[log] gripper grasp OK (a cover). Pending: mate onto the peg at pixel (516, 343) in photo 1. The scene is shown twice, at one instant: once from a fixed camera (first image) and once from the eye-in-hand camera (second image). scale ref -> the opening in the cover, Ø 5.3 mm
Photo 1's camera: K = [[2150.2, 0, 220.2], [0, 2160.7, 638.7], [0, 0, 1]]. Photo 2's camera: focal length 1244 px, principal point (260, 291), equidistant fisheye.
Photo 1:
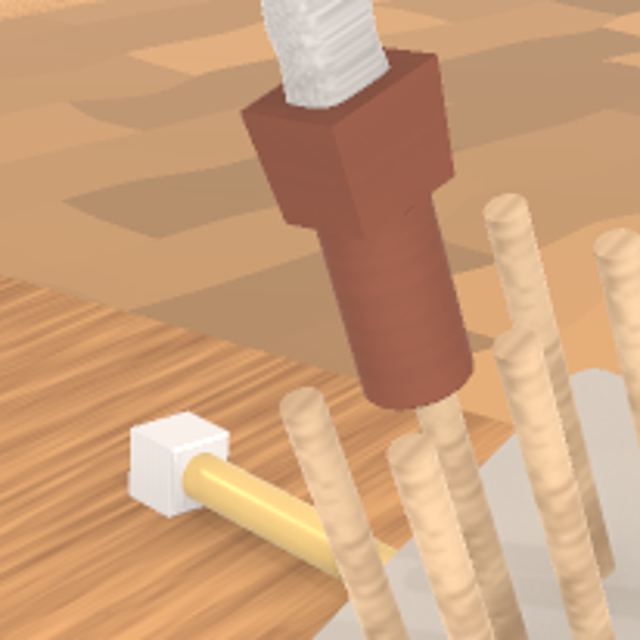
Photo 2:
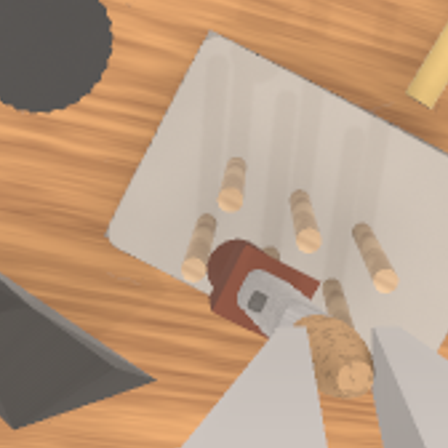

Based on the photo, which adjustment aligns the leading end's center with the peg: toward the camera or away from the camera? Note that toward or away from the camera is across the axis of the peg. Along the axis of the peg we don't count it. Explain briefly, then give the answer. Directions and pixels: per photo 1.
Photo 1: leading end at (419, 379), peg at (516, 343)
Photo 2: leading end at (236, 268), peg at (271, 309)
Let g be the gap along the axis, d the offset away from photo 1's camera, and s the offset to the right in photo 1
s ≈ -10.8 mm
In photo 1 it looks -0.8 mm out along the axis: 0.77 g + 0.64 d + 0.02 s = -0.8
In photo 2 it looks -6.7 mm across the axis (right is positive): 0.94 d + 0.35 s = -6.7
Solving: g = 1.8 mm, d = -3.1 mm
So: away

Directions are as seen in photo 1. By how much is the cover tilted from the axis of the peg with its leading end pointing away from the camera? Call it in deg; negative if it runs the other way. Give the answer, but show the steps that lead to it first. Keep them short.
If it were straight, the cover would be seen about 50° from end-on
It's seen about 60° from end-on
Its back end leans 60 - 50 = 10° away from the camera, so its leading end points toward the camera
So: -10

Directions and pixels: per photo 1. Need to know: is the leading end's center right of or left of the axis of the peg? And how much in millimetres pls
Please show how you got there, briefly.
Leading end at (419, 379), peg at (516, 343)
Gap along the axis ≈ 1.9 mm
Pushed straight on, it lands at (423, 392)
Its miss has a component of 102.8 px left
Scale that way ≈ 9.48 px/mm
Offset = 102.8 / 9.48 = 10.8 mm
So: 10.8 mm left
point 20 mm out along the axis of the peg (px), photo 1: (476, 194)
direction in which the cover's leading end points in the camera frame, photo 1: [0.28, 0.77, 0.57]
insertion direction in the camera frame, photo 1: [0.29, 0.65, 0.70]
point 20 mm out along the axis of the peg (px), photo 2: (272, 333)
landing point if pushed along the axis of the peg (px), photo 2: (236, 267)

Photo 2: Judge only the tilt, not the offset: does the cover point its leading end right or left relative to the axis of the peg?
left
